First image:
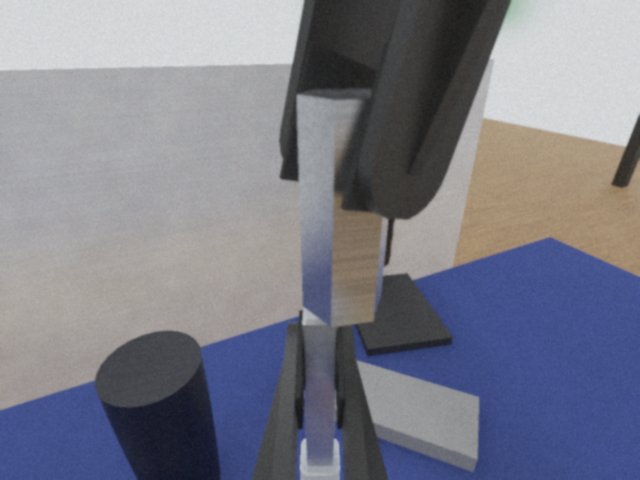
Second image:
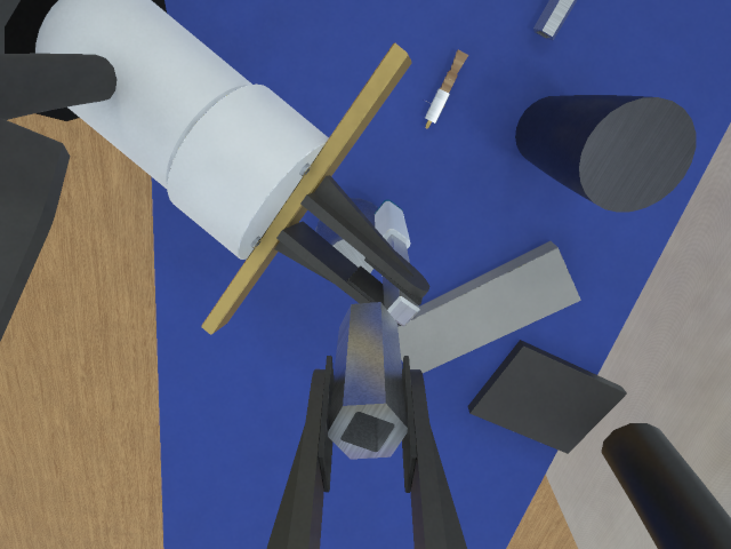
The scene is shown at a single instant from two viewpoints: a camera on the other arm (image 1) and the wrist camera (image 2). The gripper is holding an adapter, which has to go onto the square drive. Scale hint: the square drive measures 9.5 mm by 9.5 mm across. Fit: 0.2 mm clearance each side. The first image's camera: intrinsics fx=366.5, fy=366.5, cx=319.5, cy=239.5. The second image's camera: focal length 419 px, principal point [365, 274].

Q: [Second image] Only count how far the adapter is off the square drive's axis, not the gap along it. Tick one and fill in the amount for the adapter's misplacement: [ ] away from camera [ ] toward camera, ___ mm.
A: Toward camera, 3.4 mm
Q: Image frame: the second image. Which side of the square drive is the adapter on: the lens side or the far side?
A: the lens side
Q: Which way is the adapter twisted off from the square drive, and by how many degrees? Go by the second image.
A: Counterclockwise, 12°
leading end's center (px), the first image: [342, 302]
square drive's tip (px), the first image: [319, 310]
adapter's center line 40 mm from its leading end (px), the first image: [348, 130]
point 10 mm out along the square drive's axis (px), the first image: [319, 281]
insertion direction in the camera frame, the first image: [0.00, 0.88, 0.47]
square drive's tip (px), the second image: [402, 313]
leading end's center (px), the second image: [368, 324]
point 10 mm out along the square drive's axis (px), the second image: [404, 328]
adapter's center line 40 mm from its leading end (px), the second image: [367, 411]
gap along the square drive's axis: 11.7 mm
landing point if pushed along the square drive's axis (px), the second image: [368, 307]
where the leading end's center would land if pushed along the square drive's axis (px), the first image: [341, 339]
